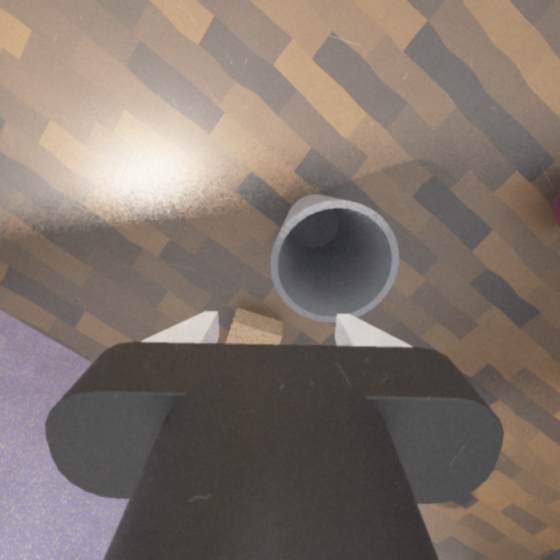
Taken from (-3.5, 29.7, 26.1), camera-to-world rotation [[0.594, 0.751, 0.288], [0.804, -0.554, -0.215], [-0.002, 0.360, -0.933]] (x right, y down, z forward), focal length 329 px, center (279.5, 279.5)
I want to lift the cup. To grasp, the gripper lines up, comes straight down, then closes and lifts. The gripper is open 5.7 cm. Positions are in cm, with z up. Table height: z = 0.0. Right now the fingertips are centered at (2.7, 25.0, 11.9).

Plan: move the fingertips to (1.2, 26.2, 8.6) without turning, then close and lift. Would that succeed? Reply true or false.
true
